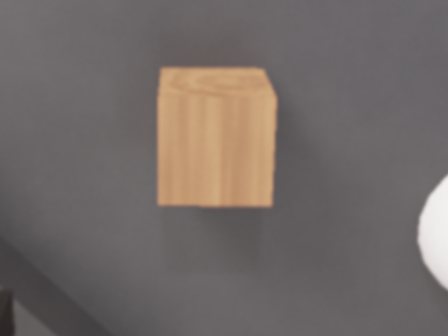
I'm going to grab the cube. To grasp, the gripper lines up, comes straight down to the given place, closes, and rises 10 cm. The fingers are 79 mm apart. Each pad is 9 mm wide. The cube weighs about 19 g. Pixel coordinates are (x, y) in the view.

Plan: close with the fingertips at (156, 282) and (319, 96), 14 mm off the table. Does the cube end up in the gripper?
No.
